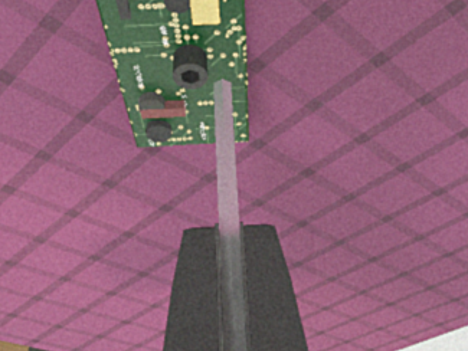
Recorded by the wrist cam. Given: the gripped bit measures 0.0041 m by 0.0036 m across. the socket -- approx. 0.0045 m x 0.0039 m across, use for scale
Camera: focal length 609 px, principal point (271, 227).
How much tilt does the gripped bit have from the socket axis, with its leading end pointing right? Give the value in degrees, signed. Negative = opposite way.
0

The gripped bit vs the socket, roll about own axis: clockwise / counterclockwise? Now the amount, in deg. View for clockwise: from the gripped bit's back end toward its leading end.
1 deg clockwise

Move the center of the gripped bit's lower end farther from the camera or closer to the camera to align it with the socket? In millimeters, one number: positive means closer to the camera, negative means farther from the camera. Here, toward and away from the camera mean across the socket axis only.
-5.2

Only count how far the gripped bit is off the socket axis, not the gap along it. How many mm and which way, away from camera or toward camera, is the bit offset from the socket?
5.2 mm toward the camera.

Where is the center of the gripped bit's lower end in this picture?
(222, 85)

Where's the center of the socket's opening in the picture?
(190, 76)

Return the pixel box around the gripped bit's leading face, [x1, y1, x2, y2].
[213, 78, 231, 92]

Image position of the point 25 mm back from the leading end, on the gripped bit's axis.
(227, 183)

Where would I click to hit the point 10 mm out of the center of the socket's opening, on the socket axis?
(190, 111)

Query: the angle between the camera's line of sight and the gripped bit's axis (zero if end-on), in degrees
45

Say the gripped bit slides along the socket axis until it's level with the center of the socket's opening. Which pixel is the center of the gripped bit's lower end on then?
(221, 58)
